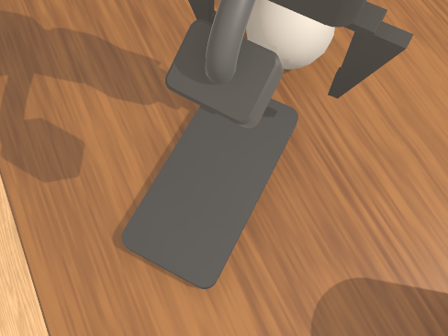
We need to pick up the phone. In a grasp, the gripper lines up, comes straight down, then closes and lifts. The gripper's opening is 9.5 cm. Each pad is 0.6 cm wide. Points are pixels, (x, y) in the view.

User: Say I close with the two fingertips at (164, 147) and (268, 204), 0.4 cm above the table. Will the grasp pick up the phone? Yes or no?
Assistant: Yes
